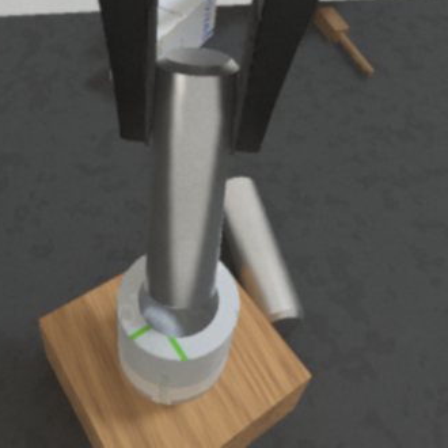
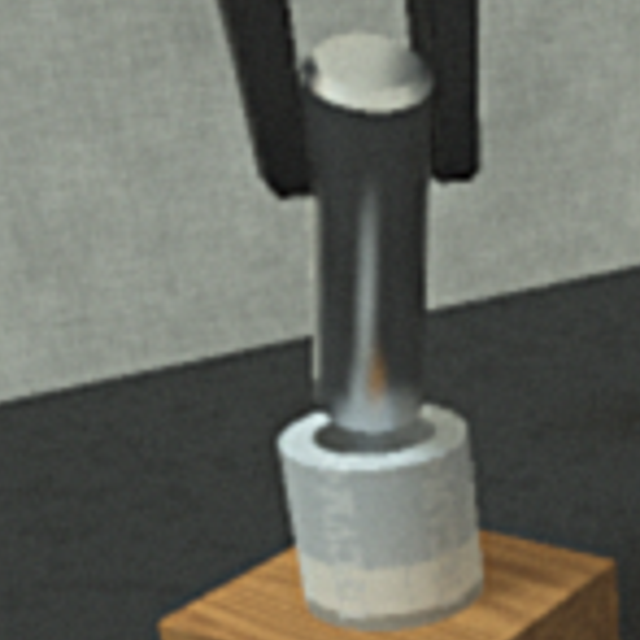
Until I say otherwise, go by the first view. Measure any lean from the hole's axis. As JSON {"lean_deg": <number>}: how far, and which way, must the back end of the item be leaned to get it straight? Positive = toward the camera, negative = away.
{"lean_deg": 23}
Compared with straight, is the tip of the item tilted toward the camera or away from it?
The tip is tilted 23° toward the camera.
